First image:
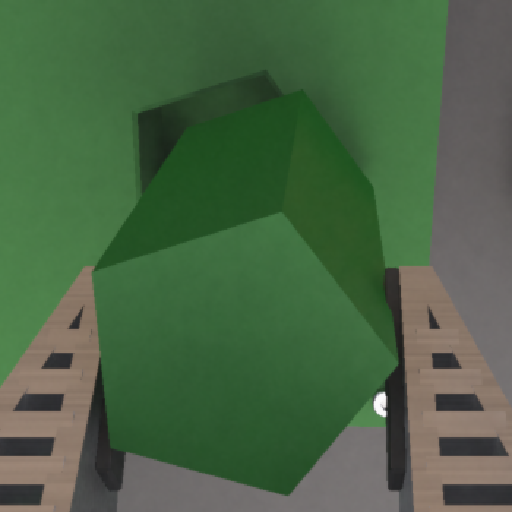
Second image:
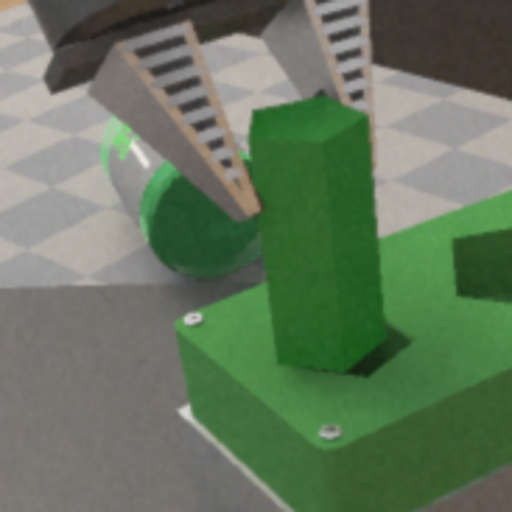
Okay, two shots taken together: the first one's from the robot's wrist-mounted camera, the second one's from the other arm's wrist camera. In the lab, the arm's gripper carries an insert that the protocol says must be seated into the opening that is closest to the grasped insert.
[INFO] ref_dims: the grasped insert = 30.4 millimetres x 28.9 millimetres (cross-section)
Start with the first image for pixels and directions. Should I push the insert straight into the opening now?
No. Move the insert 6.6 mm left and 2.2 mm away from the camera. Then slide it straight in.
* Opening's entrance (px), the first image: (230, 182)
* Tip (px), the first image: (272, 187)
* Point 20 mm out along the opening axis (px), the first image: (216, 218)
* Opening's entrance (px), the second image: (348, 342)
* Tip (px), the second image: (326, 342)
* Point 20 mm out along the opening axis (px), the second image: (342, 279)
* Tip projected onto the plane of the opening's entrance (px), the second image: (327, 351)
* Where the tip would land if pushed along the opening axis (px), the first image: (273, 182)
